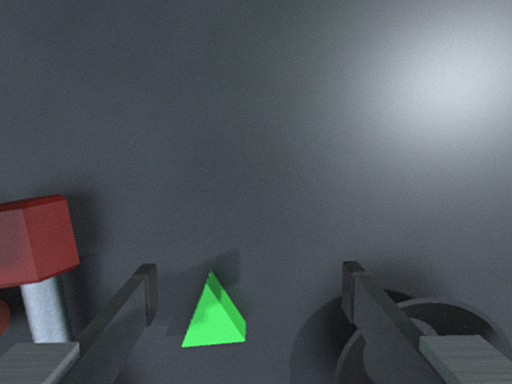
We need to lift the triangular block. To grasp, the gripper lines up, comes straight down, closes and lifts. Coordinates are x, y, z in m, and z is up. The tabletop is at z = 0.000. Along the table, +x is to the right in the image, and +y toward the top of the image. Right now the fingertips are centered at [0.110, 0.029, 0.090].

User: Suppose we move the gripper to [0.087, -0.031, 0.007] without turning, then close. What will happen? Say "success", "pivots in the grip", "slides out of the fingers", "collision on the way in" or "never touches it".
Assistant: success

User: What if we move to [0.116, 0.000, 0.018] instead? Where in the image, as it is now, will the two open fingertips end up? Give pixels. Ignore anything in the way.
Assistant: [194, 286] and [321, 284]

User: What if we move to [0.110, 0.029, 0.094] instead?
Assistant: [155, 290] and [344, 288]
